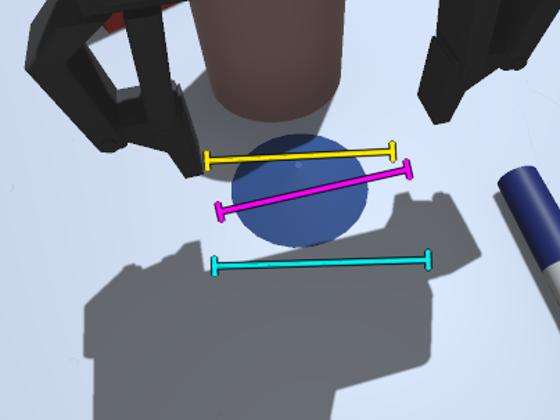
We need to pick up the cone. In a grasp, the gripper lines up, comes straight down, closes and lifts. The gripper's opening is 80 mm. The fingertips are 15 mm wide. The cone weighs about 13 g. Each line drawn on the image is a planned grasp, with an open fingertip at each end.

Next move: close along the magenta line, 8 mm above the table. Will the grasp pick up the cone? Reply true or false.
false
